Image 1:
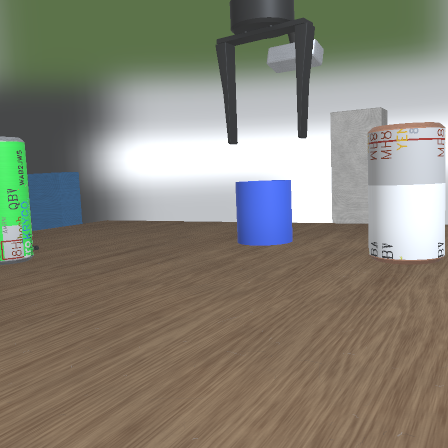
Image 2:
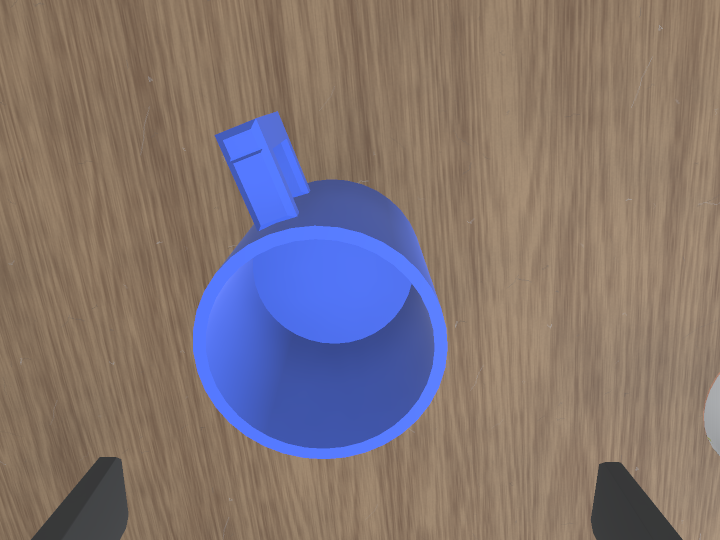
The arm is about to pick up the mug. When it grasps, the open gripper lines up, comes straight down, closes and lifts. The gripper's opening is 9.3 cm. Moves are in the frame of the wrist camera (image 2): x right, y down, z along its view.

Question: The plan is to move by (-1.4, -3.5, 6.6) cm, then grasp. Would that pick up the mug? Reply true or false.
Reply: true
